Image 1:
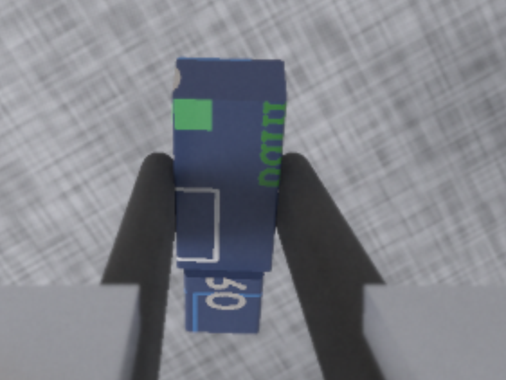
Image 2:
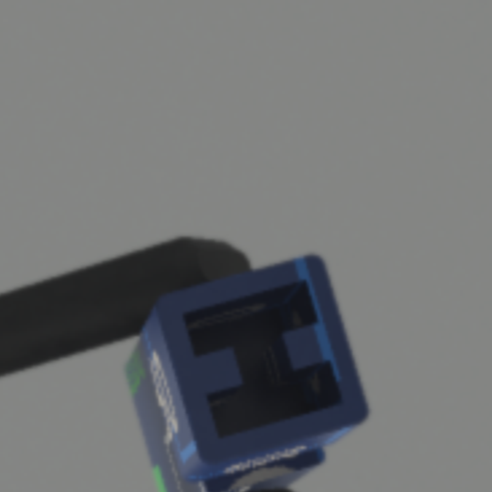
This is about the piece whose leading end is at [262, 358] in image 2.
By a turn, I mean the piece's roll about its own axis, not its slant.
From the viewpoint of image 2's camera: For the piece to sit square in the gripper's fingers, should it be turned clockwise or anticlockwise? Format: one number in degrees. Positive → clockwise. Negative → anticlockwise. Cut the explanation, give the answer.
2
